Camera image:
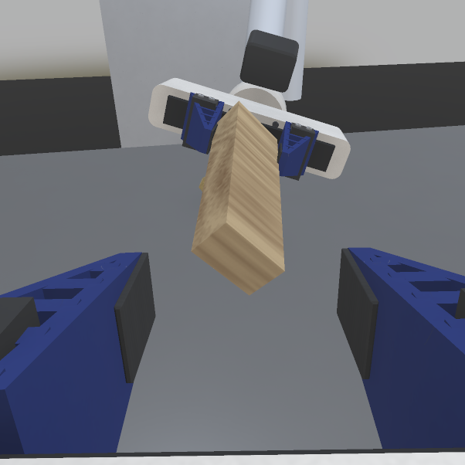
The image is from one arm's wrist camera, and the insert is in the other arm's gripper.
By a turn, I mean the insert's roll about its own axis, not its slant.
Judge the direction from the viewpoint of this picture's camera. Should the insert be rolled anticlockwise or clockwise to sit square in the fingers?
anticlockwise
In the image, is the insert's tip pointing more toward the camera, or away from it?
toward
